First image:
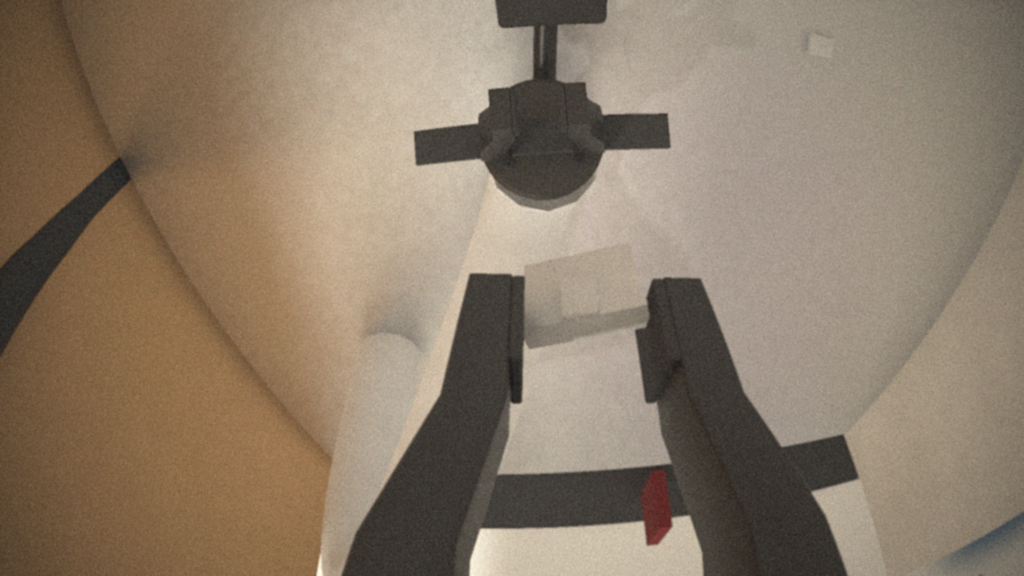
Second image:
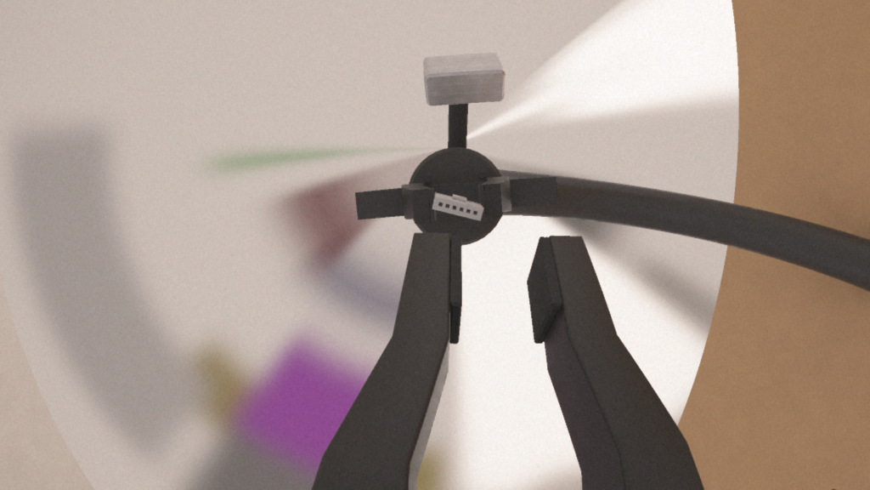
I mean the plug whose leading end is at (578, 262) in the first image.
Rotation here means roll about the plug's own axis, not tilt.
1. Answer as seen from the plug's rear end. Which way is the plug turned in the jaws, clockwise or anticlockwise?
anticlockwise
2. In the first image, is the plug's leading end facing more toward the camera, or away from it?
away
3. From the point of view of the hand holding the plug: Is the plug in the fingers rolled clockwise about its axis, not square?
no
